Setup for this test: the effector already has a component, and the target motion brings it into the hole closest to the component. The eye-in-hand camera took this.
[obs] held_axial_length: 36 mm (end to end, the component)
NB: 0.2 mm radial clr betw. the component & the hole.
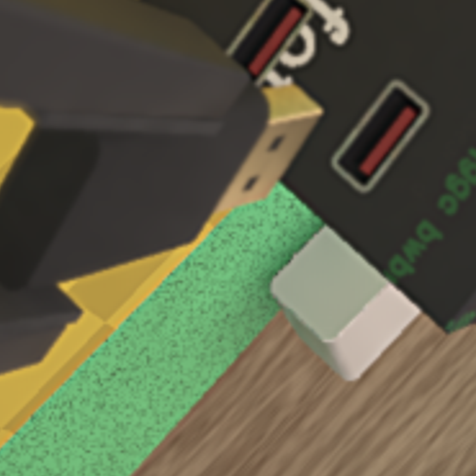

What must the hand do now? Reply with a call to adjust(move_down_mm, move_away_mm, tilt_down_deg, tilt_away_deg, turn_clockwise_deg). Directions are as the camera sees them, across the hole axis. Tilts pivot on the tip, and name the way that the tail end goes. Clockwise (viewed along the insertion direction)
adjust(-0.3, 0.9, -7, -10, 0)
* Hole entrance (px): (380,136)
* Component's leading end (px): (279,141)
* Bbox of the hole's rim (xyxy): [335, 83, 425, 188]
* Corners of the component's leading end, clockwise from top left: (293,82), (324,110), (266,199), (236,171)
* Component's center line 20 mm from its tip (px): (156,169)
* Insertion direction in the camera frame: [0.30, -0.04, 0.95]
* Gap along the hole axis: 31.7 mm
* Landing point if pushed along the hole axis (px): (387,139)
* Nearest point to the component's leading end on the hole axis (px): (271,138)
